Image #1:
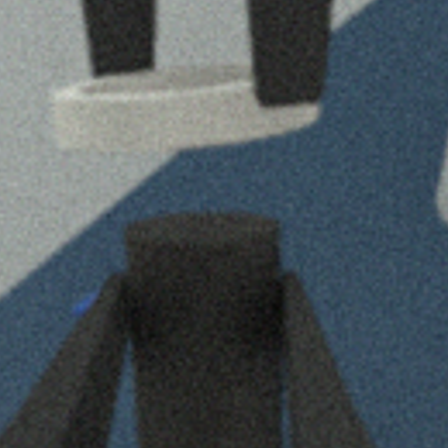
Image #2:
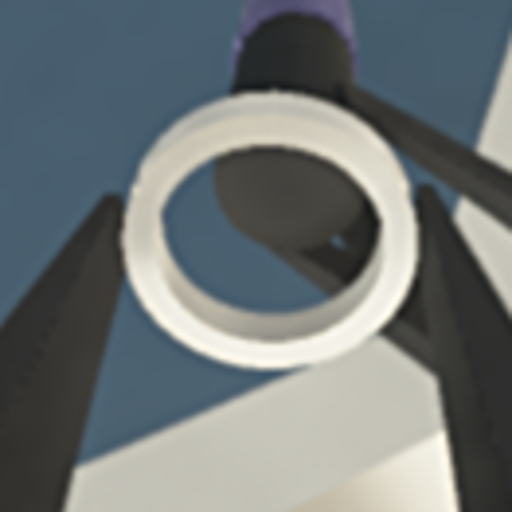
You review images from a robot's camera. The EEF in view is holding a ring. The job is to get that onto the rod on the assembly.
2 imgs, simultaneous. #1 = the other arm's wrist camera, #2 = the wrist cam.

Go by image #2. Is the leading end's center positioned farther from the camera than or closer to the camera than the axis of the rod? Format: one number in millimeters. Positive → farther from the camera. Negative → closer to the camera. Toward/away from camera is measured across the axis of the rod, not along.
0.4

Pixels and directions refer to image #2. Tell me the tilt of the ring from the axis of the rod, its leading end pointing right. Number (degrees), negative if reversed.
0

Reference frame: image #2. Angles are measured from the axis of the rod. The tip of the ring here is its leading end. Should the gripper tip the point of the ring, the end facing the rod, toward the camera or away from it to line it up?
Away from it

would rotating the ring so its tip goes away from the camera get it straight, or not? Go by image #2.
yes

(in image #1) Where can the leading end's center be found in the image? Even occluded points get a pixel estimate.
(187, 126)

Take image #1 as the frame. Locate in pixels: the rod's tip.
(202, 226)

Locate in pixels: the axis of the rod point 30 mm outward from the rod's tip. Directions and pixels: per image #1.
(196, 26)

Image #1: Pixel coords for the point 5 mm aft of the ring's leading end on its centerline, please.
(184, 93)

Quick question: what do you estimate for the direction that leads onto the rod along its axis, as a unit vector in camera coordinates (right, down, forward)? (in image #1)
[0.02, 0.97, 0.22]

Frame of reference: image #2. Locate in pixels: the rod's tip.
(290, 180)

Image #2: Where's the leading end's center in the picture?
(271, 222)

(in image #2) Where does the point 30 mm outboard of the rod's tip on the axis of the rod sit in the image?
(287, 269)

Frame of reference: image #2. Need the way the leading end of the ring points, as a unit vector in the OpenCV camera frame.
[0.01, -0.47, 0.88]

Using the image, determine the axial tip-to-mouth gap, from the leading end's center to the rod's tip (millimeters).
15.1

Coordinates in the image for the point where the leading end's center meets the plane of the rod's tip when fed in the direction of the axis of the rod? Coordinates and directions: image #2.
(274, 181)

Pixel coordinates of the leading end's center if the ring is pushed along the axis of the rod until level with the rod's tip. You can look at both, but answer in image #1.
(191, 224)

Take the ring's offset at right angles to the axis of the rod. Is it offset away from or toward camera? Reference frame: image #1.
Away

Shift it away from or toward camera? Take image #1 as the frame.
Toward
